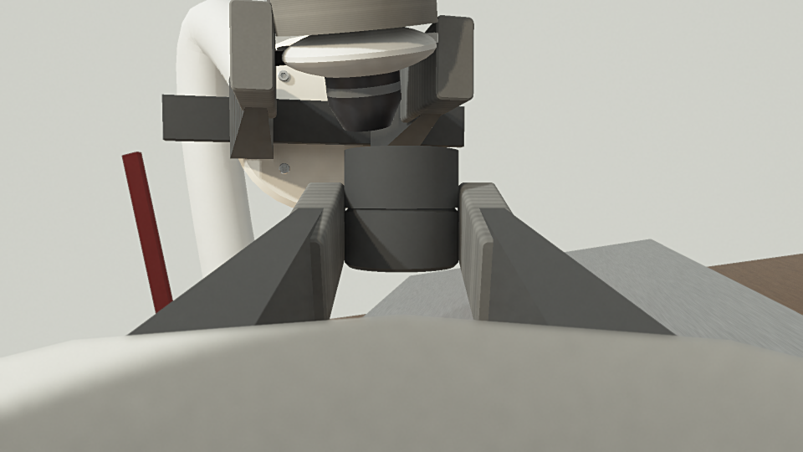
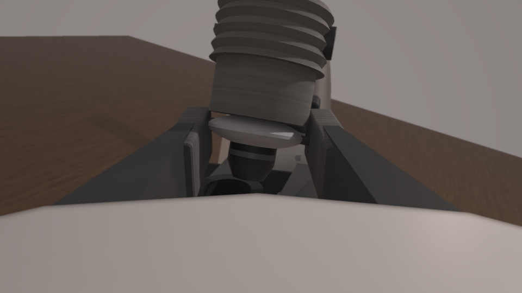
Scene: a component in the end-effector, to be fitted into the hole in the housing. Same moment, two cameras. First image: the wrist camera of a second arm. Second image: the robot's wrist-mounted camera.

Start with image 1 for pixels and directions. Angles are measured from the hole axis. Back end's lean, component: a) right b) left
b
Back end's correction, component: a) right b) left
a
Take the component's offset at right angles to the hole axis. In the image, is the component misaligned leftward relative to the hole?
Yes
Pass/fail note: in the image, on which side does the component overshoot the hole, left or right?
Left
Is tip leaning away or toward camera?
away
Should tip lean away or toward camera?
toward
